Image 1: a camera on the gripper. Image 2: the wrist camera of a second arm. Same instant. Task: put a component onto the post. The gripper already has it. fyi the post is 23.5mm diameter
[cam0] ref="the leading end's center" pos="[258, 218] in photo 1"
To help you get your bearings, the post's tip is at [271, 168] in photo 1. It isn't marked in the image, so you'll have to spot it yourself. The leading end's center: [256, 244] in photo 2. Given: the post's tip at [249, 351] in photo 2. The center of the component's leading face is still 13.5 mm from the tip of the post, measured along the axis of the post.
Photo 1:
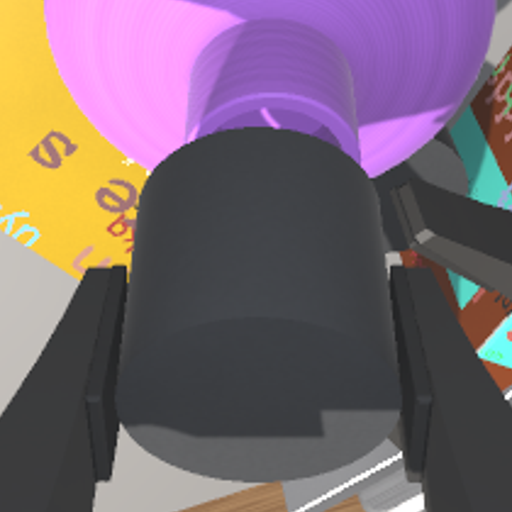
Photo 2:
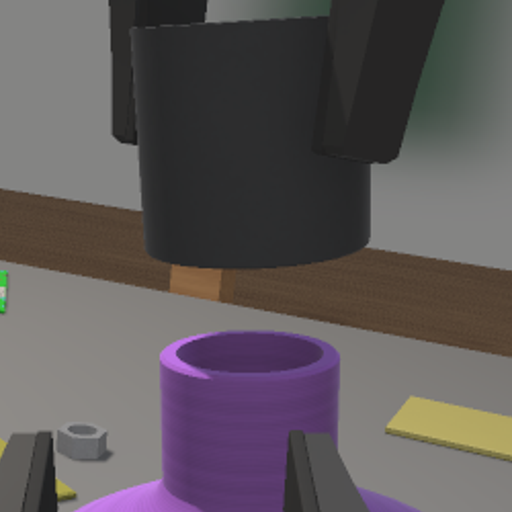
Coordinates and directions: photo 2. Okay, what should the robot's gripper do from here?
Move the component 0.08 cm to the left and 0.36 cm toward the viewer. Then push it straight on.
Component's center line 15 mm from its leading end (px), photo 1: [258, 315]
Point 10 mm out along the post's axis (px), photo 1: [272, 219]
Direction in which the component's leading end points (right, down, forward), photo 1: [0.01, -0.72, 0.69]
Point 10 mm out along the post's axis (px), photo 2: [249, 276]
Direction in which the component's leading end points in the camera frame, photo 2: [0.06, 0.93, 0.35]
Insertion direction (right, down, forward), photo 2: [0.03, 0.95, 0.32]
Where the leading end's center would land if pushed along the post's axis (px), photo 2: [255, 344]
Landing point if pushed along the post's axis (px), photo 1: [258, 148]
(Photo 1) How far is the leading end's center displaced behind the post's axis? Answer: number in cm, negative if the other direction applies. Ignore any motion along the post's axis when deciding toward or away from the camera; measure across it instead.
-0.33
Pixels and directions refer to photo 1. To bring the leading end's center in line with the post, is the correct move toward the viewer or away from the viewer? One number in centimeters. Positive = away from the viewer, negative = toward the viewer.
0.33
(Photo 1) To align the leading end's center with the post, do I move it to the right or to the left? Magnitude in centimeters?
Right, 0.17 cm
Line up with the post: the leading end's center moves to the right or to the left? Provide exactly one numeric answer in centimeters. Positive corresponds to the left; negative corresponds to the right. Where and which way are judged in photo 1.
-0.17
